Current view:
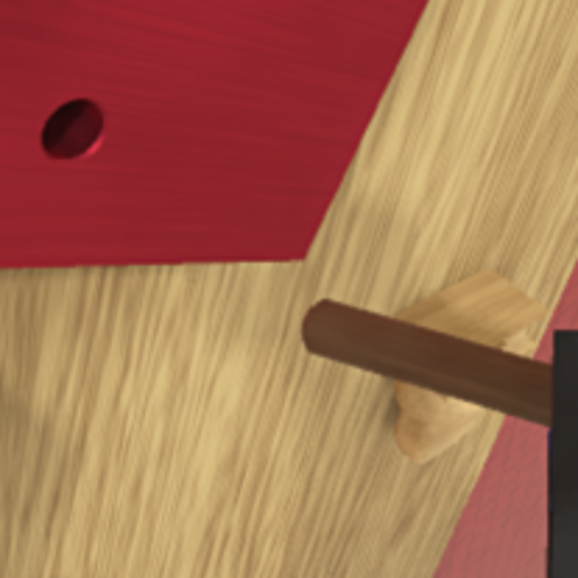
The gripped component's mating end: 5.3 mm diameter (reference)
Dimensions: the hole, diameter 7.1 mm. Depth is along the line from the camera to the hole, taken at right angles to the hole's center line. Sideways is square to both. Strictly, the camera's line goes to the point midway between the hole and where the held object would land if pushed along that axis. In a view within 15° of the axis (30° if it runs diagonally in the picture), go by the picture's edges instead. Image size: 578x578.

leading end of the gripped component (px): [311, 323]
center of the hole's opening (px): [75, 131]
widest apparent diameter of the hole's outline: 69 px
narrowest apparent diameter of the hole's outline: 52 px
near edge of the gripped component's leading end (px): [304, 317]
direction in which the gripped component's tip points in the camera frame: [-0.93, -0.26, 0.27]
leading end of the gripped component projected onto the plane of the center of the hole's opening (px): [83, 137]
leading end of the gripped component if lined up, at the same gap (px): [305, 319]
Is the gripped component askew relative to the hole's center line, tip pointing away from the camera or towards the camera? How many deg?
towards, 1°
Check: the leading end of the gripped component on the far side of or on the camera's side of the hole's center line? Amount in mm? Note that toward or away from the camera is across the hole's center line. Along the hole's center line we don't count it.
far side, 1 mm
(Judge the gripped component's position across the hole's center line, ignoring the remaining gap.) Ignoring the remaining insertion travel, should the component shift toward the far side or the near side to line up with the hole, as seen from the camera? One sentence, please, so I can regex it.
It should shift toward the near side.
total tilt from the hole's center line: 20°
